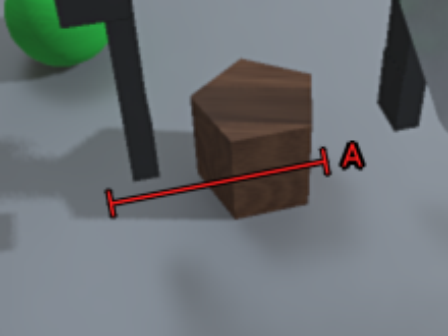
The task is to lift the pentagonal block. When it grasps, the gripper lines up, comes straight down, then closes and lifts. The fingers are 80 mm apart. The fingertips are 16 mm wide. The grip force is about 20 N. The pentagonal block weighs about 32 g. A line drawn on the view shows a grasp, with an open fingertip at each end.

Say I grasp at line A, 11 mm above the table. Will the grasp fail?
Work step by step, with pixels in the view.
Open fingertips: [110, 203] and [325, 161]
Way in: clear.
The fingers overlap it by 29 mm from their tips.
Width at the pads: 37 mm
Once gripped, the pads press on it about 20° from head-on.
Weight: about 32 g
Center of mass: [257, 138], 9 mm horizontally from the middle of where it's gripped
The pads can hold that.
Answer: No.
